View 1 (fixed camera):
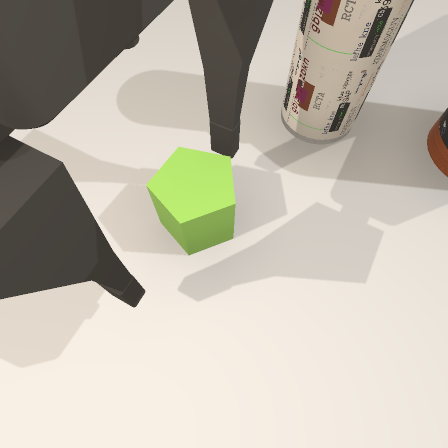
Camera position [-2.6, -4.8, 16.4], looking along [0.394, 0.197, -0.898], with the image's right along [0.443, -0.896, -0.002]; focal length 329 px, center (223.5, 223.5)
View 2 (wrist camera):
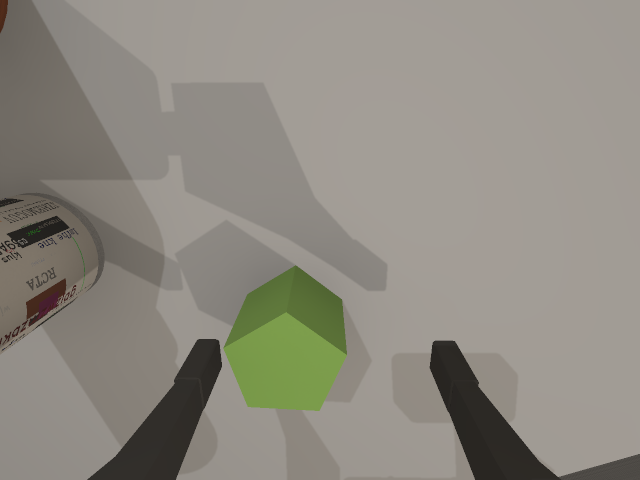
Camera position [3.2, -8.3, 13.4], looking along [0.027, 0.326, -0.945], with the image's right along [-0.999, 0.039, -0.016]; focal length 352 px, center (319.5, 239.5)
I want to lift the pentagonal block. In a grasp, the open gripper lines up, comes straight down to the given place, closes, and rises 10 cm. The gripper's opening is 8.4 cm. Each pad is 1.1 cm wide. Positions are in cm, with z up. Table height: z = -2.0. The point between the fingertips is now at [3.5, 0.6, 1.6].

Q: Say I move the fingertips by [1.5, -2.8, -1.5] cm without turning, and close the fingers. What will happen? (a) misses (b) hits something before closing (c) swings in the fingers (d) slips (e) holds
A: d
